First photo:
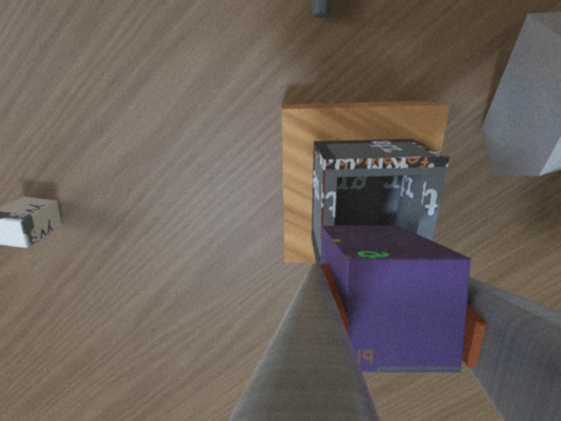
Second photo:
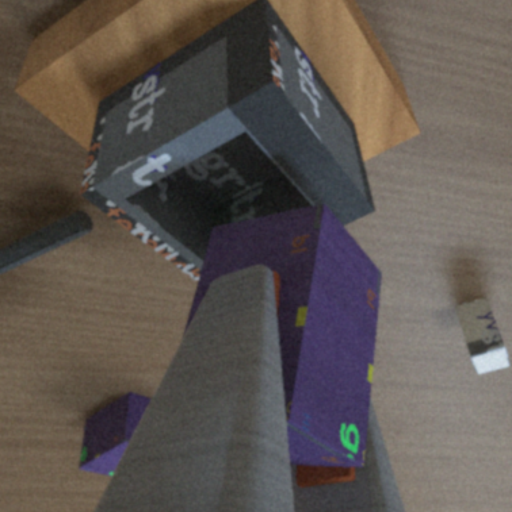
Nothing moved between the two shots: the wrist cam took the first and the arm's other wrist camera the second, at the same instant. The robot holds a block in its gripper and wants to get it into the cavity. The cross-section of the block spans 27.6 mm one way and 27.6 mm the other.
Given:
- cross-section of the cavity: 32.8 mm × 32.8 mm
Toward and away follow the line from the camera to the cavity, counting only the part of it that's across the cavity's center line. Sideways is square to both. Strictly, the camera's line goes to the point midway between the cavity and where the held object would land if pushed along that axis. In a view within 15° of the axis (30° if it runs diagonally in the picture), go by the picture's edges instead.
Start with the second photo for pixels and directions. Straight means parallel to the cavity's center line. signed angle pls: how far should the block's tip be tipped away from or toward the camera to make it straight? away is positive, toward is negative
+9°
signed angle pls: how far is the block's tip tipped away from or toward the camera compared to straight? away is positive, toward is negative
-9°
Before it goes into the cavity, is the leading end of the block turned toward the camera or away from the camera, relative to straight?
toward
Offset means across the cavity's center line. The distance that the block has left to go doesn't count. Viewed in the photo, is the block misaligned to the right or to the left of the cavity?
Right
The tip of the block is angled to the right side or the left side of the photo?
It is angled to the right side.
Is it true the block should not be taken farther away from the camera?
Yes
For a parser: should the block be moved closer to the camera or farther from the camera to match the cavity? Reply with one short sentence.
It should be moved closer to the camera.
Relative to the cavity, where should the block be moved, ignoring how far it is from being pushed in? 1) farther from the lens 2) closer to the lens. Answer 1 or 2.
2
